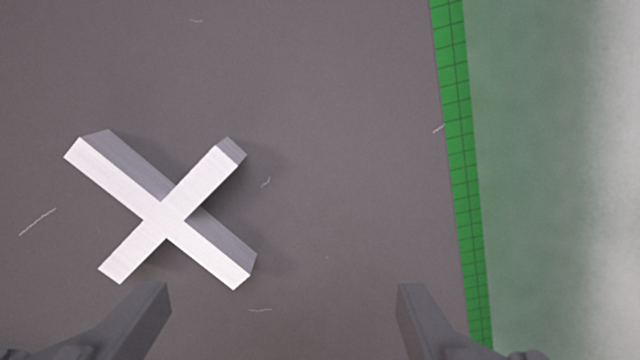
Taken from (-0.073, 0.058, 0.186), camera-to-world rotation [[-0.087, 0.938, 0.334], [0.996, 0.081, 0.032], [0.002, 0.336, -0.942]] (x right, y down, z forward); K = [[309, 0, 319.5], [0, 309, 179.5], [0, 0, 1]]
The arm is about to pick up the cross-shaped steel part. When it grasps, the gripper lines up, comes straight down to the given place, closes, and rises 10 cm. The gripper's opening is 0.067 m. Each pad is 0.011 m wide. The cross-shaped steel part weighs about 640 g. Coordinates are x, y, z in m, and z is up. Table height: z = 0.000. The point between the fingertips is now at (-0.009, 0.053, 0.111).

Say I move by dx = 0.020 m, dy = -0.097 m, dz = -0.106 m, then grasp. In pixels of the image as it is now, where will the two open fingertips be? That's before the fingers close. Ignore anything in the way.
(92, 195) and (199, 196)

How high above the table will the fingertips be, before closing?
0.006 m

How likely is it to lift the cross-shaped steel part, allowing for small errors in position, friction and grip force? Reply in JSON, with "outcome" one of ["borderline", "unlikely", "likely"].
{"outcome": "unlikely"}
